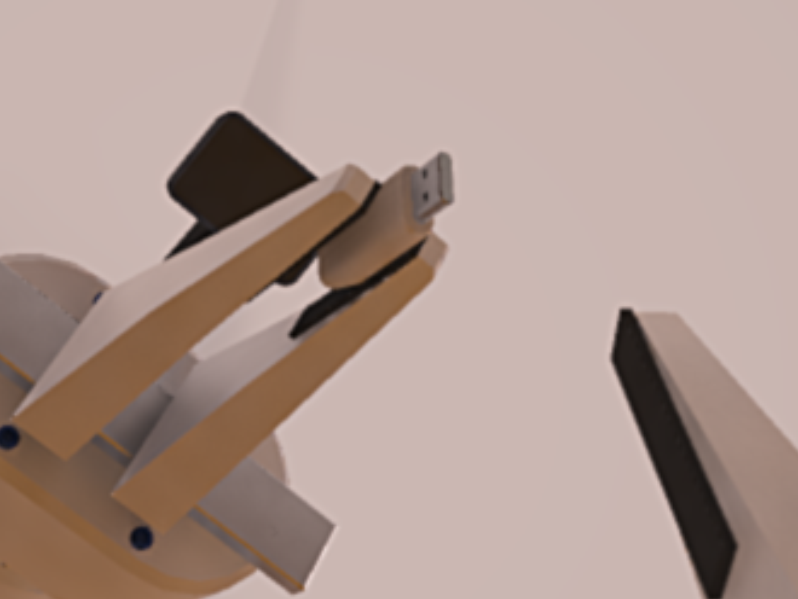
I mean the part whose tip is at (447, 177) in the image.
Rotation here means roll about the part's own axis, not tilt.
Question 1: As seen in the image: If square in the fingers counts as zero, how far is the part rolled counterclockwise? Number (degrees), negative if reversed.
30

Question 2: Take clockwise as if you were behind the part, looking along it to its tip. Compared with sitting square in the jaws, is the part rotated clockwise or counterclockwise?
clockwise

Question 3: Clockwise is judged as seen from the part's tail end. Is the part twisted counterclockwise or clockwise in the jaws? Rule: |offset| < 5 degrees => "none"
clockwise
